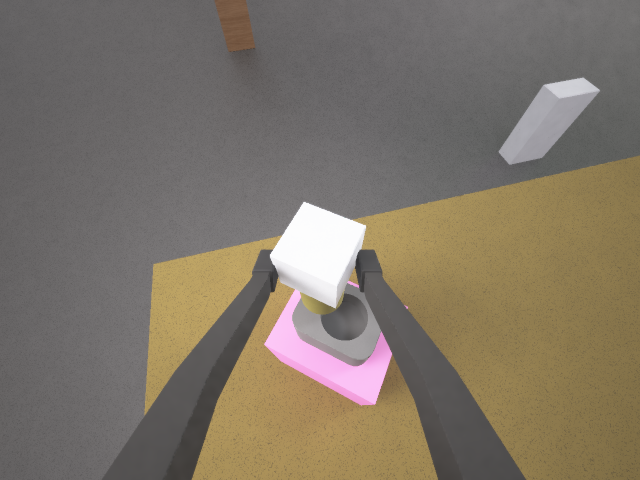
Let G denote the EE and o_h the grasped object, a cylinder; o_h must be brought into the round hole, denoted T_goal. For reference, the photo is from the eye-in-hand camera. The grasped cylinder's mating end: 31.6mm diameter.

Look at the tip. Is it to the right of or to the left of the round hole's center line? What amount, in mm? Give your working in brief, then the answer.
Tip at (322, 293), round hole at (344, 316)
Gap along the axis ≈ 10.6 mm
Pushed straight in, it lands at (322, 298)
Its miss has a component of 23.0 px to the left
Scale that way ≈ 1.32 px/mm
Offset = 23.0 / 1.32 = 17.4 mm
Answer: 17.4 mm left
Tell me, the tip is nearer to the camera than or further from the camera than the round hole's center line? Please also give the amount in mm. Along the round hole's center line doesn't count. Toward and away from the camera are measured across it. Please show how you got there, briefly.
Tip at (322, 293), round hole at (344, 316)
Gap along the axis ≈ 10.6 mm
Pushed straight in, it lands at (322, 298)
Its miss has a component of 16.2 px further from the camera
Scale that way ≈ 1.3 px/mm
Offset = 16.2 / 1.3 = 12.5 mm
Answer: 12.5 mm further
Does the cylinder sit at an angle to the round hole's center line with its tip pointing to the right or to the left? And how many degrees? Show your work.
Tip at (322, 293)
50 mm back along its center line: (320, 265)
If it were straight, that would be at (321, 263)
The difference has a component of 0.3 px to the left
At about 1.71 px/mm, that's 0.3 / 1.71 = 0.2 mm
Its top leans asin(0.2 / 50) = 0° that way
Answer: 0°
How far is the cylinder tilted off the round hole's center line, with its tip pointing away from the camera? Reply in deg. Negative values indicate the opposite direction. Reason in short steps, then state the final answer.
If it were straight, the cylinder would be seen about 20° from end-on
It's seen about 19° from end-on
Its top leans 20 - 19 = 1° nearer to the camera, so its tip points further from the camera
Answer: +1
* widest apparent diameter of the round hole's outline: 48 px
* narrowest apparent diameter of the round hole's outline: 46 px
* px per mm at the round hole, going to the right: 1.4
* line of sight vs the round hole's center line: 16°
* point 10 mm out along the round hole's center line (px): (345, 312)
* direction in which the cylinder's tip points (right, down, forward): [0.03, 0.49, 0.87]
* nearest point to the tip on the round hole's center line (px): (345, 311)
